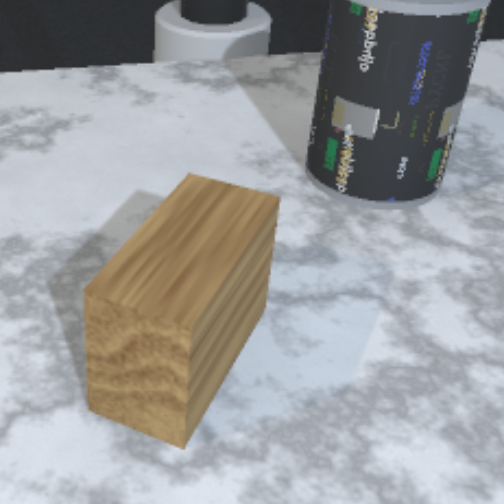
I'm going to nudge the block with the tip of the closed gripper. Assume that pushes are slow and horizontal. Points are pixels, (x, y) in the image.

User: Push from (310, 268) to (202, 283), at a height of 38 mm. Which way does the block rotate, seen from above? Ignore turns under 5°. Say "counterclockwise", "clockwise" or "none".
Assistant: counterclockwise
